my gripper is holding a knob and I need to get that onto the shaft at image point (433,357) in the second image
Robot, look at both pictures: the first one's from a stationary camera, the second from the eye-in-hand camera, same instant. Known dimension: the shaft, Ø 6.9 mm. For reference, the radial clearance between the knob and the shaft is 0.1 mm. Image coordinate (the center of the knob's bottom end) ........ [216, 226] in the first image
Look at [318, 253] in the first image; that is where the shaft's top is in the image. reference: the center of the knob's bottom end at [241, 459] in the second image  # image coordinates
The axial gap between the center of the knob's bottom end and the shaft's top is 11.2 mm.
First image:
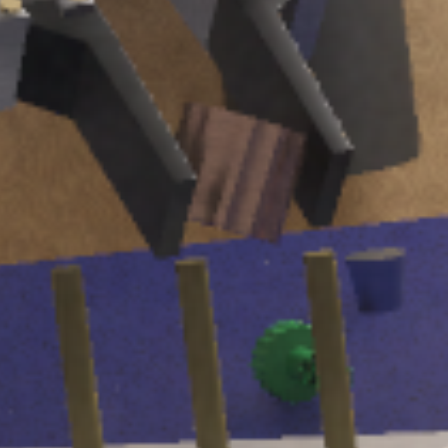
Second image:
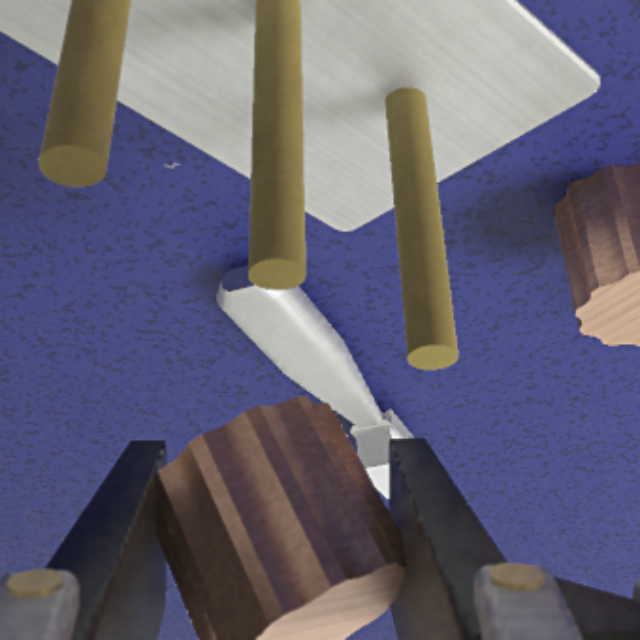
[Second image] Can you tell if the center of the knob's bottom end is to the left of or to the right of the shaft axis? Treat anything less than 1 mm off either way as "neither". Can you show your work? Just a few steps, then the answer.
Leading end at [241, 459], shaft at [433, 357]
Gap along the axis ≈ 11.2 mm
Pushed straight on, it lands at [243, 380]
Its miss has a component of 190.0 px to the left
Scale that way ≈ 7.34 px/mm
Offset = 190.0 / 7.34 = 25.9 mm
Final answer: Left

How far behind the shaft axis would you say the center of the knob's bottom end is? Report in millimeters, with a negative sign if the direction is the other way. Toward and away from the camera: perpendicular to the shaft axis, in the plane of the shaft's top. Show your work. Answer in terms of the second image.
The second image: leading end at [241, 459], shaft at [433, 357]
The first image: leading end at [216, 226], shaft at [318, 253]
Let g be the gap along the axis, d the offset away from the second image's camera, and s the offset to the right in the second image
s ≈ -25.9 mm
In the second image it looks 10.8 mm out along the axis: 0.88 g + 0.47 d + 0.05 s = 10.8
In the first image it looks 8.1 mm out along the axis: 0.98 g - 0.15 d + 0.09 s = 8.1
Solving: g = 11.3 mm, d = 4.5 mm
Final answer: 4.5

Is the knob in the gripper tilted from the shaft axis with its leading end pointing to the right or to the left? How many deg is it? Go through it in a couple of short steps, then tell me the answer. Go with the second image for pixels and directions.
Leading end at [241, 459]
20 mm back along its center line: [310, 603]
If it were straight, that would be at [236, 622]
The difference has a component of 73.1 px to the right
At about 8.41 px/mm, that's 73.1 / 8.41 = 8.7 mm
Its rear end leans asin(8.7 / 20) = 26° that way, so its leading end points to the left
Final answer: Left, 26 degrees

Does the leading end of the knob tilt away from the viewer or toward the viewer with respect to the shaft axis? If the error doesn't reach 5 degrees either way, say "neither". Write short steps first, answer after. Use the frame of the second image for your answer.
If it were straight, the knob would be seen about 67° from end-on
It's seen about 69° from end-on
Its rear end leans 69 - 67 = 2° away from the viewer, so its leading end points toward the viewer
Final answer: neither
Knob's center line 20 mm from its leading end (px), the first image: [244, 133]
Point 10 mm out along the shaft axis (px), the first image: [313, 207]
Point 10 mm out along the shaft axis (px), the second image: [440, 428]
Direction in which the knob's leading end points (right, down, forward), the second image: [-0.46, -0.68, 0.57]
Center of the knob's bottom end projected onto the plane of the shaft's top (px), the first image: [222, 279]
